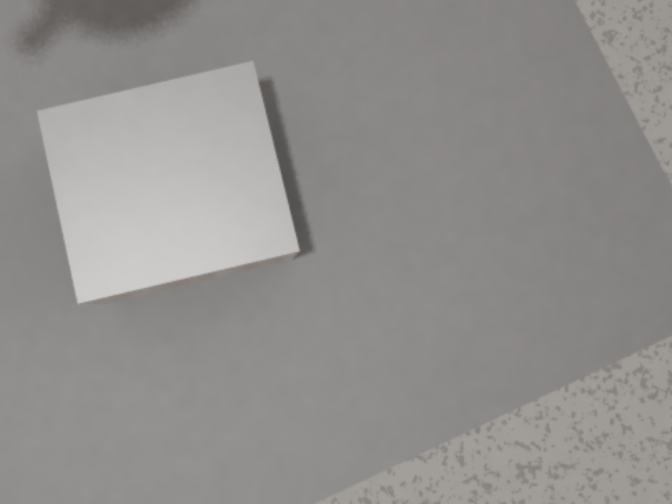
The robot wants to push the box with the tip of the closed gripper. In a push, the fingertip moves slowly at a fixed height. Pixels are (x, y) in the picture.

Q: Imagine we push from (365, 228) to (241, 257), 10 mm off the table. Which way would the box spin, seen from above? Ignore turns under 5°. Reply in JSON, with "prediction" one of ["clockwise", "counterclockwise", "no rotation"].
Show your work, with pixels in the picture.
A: In the picture, it goes mostly left.
The center of mass is at (173, 191). Projected to the push's height, it's at (178, 198).
The push's line passes below the center of mass.
Pushing left, below the center of mass, turns it clockwise.
Answer: {"prediction": "clockwise"}
